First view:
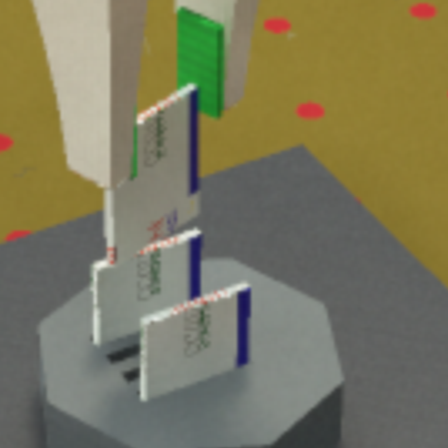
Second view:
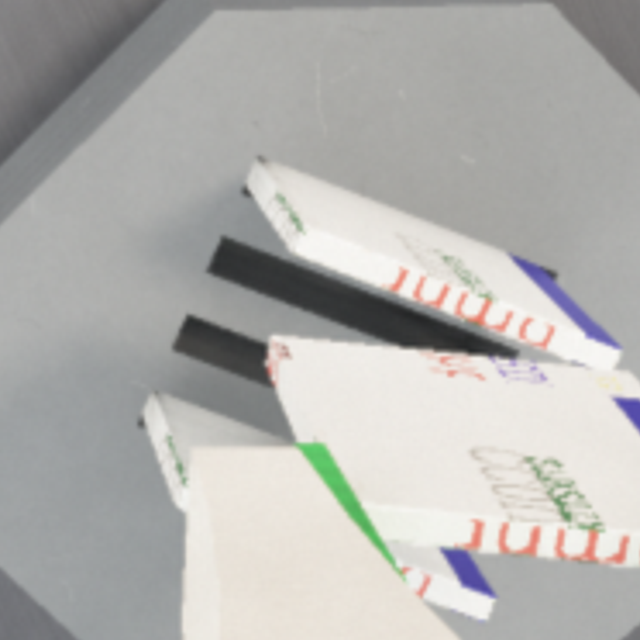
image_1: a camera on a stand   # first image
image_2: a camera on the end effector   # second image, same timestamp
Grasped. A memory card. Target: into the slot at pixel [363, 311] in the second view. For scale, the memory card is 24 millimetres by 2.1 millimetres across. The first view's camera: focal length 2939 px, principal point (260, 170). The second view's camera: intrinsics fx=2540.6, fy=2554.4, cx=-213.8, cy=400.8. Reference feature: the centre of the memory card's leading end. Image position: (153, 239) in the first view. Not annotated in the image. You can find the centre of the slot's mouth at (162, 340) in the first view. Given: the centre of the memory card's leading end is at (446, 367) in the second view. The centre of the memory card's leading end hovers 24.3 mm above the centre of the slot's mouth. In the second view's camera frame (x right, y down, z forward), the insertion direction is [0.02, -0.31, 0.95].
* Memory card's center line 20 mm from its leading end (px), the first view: (152, 160)
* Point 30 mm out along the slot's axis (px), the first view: (163, 223)
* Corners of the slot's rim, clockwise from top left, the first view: (105, 355), (212, 317), (219, 325), (112, 364)
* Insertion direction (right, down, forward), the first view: [-0.02, 0.81, 0.59]
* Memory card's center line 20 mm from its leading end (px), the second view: (510, 468)
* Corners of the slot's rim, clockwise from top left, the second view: (222, 235), (520, 350), (502, 387), (205, 272)
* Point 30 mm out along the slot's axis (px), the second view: (453, 437)
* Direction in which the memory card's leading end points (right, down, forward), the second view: [0.06, -0.31, 0.95]
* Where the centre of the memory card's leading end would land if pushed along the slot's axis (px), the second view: (374, 273)
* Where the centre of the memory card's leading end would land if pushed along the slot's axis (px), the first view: (153, 332)

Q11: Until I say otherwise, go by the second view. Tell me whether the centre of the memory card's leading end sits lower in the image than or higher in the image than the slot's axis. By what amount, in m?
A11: 0.0030 m higher

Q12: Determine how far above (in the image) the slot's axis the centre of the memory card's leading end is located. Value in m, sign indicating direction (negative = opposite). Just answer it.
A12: 0.0030

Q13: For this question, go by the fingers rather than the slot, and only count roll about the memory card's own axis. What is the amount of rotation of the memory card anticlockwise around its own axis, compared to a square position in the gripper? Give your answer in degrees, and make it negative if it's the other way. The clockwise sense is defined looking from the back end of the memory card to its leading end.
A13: -5

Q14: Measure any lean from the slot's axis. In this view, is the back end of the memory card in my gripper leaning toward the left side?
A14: Yes

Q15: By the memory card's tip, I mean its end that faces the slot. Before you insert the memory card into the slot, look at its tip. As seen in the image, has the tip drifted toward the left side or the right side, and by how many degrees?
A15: The right side, 2 degrees

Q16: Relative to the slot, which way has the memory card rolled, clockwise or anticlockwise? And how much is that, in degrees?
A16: 16° anticlockwise

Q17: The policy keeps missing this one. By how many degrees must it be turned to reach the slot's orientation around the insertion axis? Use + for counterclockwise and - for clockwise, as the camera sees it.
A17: -16°

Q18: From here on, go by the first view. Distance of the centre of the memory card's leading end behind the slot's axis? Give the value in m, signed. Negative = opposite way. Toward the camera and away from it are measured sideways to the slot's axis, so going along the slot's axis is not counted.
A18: 0.0024
